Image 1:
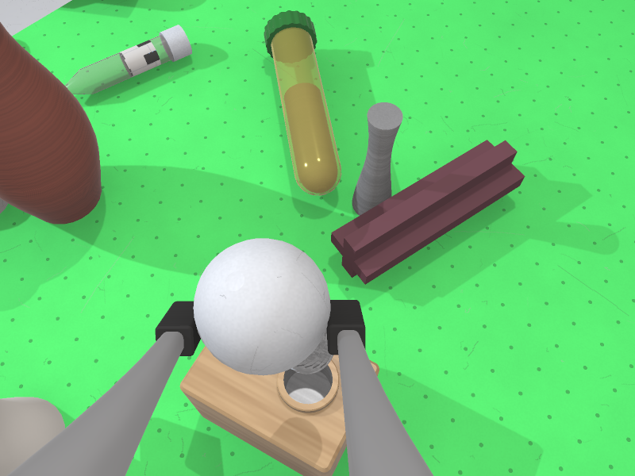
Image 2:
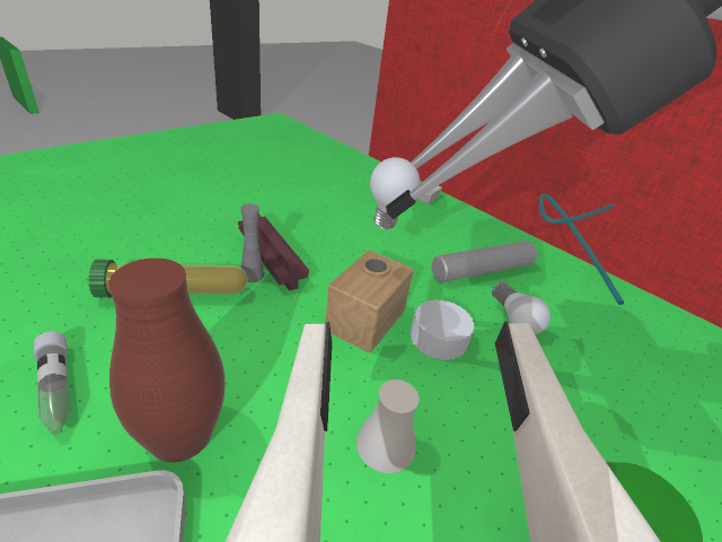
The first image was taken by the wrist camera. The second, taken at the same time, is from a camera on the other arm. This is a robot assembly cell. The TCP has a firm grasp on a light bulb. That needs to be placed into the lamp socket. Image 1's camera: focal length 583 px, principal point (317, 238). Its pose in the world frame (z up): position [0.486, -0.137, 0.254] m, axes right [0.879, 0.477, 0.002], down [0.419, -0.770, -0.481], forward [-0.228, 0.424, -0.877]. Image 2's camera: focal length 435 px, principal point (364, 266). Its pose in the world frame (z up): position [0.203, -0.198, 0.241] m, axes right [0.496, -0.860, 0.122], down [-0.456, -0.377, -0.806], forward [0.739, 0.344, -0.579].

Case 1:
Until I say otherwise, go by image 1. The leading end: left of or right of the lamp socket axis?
right
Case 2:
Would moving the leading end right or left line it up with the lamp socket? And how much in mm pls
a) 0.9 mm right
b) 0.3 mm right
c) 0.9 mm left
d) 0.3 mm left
c
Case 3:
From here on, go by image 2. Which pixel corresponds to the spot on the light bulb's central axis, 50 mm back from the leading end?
(399, 167)
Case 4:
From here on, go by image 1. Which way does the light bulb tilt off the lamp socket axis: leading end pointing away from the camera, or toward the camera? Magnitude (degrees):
away, 1 deg
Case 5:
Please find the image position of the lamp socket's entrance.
(308, 379)
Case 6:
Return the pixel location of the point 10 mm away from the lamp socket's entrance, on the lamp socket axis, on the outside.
(307, 371)
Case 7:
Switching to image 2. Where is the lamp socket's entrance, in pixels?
(376, 265)
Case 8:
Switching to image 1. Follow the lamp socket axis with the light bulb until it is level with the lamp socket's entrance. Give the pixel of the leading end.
(310, 382)
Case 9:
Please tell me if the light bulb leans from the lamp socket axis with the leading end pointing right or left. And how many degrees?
right, 17 deg
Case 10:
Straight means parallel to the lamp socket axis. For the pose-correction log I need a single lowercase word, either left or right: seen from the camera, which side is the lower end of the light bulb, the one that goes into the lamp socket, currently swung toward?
right
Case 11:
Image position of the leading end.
(309, 347)
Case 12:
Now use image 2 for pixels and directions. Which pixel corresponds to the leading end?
(385, 221)
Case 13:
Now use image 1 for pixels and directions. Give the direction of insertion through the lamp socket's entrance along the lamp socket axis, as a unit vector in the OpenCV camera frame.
[0.00, 0.48, 0.88]
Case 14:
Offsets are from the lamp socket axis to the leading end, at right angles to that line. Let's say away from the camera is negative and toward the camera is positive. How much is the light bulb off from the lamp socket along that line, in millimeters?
+1.1 mm
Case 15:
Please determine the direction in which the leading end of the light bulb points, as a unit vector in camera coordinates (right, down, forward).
[0.29, 0.43, 0.85]
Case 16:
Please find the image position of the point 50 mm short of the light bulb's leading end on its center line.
(240, 286)
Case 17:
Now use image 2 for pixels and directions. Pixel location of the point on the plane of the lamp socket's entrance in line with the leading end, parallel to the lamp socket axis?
(377, 265)
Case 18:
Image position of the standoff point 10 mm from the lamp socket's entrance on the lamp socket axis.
(377, 254)
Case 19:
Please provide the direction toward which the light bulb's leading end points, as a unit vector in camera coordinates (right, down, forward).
[-0.14, 0.59, 0.79]
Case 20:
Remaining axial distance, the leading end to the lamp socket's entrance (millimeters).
39.2 mm
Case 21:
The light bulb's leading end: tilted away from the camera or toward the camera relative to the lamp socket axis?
away
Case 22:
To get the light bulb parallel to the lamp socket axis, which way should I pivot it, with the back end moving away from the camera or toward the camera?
away
